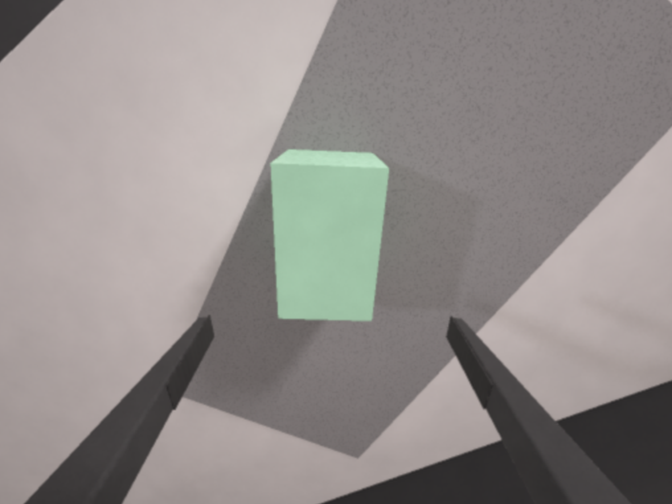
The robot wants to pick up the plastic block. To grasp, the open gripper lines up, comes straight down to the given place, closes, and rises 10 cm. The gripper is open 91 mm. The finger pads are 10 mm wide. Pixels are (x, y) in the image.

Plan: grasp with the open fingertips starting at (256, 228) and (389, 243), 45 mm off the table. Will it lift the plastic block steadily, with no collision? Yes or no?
Yes
